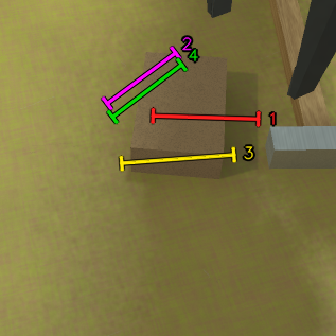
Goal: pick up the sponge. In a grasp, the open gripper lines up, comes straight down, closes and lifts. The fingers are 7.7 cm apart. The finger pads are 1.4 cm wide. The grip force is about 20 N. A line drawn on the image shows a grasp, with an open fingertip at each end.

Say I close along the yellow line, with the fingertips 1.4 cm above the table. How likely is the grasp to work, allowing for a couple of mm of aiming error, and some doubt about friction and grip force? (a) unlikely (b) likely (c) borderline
b
